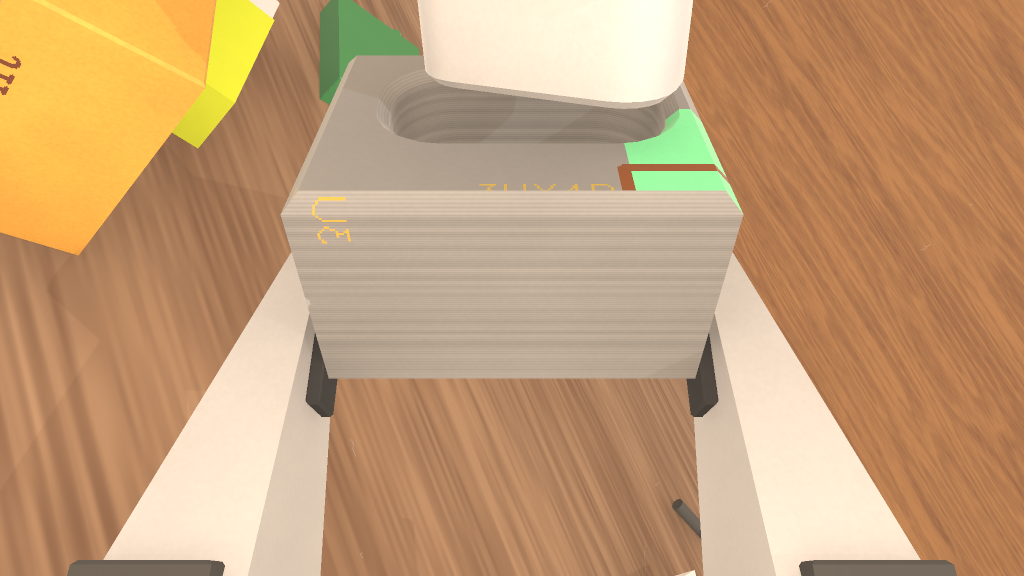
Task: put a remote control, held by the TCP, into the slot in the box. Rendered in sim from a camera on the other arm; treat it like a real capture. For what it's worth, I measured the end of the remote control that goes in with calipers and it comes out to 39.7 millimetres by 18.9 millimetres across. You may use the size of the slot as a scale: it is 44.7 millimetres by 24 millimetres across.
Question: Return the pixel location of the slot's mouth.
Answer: (527, 100)

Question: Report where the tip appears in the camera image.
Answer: (550, 80)

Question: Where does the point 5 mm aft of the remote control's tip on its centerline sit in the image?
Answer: (550, 46)

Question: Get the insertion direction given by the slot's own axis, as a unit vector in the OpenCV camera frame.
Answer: [0.00, 0.74, 0.67]

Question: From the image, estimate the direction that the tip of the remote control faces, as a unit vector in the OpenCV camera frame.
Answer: [0.03, 0.81, 0.59]

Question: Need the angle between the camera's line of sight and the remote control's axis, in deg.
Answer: 72

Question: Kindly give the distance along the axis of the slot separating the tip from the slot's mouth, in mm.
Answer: 4.7

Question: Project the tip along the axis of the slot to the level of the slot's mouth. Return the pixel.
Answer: (548, 108)

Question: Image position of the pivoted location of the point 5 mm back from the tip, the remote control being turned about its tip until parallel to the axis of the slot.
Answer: (551, 48)

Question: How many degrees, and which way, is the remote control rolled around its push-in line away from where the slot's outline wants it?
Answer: 25° clockwise.

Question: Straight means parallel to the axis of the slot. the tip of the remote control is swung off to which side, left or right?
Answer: right

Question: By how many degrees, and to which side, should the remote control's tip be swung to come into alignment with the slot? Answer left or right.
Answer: 2 degrees, left

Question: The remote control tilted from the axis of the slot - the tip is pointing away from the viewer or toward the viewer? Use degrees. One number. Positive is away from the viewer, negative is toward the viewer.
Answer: -6

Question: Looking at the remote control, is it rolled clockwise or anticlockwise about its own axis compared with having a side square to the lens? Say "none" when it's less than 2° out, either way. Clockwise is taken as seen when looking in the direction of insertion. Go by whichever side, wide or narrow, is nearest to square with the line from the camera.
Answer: clockwise

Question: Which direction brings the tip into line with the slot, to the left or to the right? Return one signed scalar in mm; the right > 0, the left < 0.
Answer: -3.5

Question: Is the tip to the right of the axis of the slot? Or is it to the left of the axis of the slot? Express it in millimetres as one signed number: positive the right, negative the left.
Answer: 3.5

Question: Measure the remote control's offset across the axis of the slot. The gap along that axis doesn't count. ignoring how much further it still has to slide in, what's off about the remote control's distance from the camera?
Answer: it's too close
